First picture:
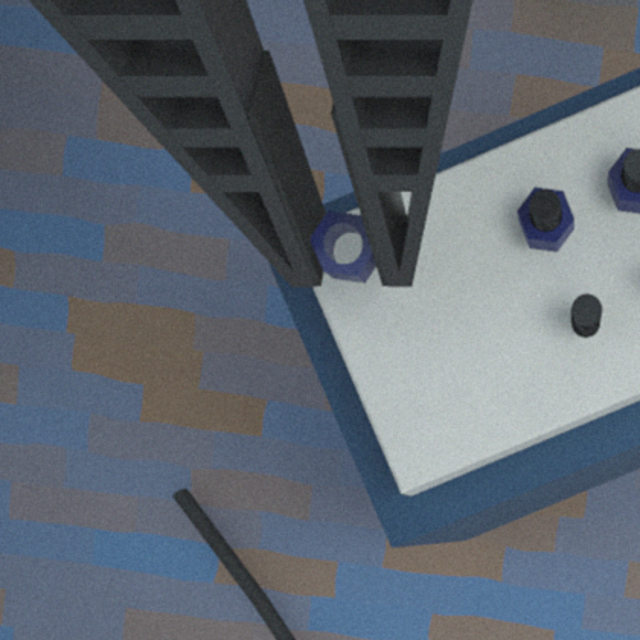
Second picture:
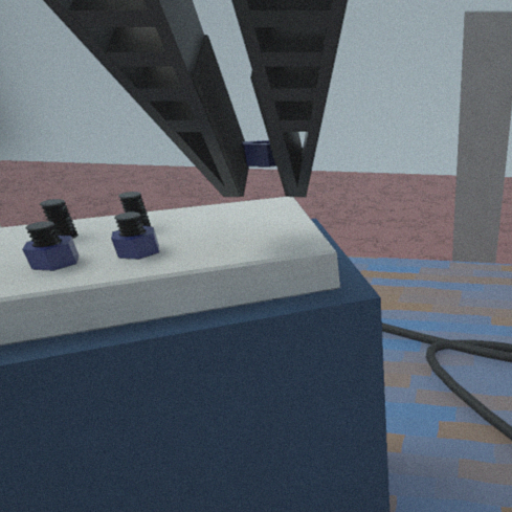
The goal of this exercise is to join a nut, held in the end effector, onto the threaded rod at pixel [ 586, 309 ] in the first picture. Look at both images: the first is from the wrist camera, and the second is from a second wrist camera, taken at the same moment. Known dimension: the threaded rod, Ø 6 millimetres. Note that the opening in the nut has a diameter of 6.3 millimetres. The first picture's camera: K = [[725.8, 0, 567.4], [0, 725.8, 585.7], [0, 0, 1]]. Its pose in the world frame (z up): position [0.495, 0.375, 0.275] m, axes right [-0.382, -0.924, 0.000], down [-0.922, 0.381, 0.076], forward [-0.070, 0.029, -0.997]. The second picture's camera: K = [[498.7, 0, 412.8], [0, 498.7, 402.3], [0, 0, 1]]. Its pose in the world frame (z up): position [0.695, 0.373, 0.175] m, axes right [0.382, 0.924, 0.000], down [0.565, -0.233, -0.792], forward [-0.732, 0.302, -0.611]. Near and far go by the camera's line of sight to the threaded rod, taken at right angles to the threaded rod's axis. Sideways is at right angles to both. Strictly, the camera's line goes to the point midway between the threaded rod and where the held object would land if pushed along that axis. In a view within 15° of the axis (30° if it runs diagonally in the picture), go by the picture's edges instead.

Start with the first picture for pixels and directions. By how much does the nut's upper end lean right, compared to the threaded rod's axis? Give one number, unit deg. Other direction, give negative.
-2

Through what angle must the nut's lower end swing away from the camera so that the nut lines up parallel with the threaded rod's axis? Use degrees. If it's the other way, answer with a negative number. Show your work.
If it were straight, the nut would be seen about 25° from end-on
It's seen about 21° from end-on
Its upper end leans 25 - 21 = 4° towards the camera, so its lower end points away from the camera
=> -4

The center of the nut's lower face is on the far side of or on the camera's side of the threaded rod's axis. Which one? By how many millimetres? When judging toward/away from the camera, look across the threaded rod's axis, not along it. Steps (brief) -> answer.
The first picture: lower end at [352, 252], threaded rod at [586, 309]
The second picture: lower end at [265, 164], threaded rod at [129, 194]
Let g be the gap along the axis, d the offset away from the first picture's camera, and s the offset to the right in the first picture
s ≈ -35.7 mm
In the first picture it looks 5.8 mm out along the axis: 0.29 g + 0.86 d + 0.41 s = 5.8
In the second picture it looks 2.9 mm out along the axis: 0.97 g - 0.23 d + 0.03 s = 2.9
Solving: g = 9.0 mm, d = 20.7 mm
=> far side, 20.7 mm
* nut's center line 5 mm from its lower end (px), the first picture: [343, 243]
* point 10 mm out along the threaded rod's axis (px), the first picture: [588, 291]
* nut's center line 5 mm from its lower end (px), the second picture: [262, 142]
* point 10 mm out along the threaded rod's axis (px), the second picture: [116, 154]
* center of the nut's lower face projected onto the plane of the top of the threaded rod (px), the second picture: [272, 201]
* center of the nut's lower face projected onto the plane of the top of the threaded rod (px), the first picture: [366, 271]

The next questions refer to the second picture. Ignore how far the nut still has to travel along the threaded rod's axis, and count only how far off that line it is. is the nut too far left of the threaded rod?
no
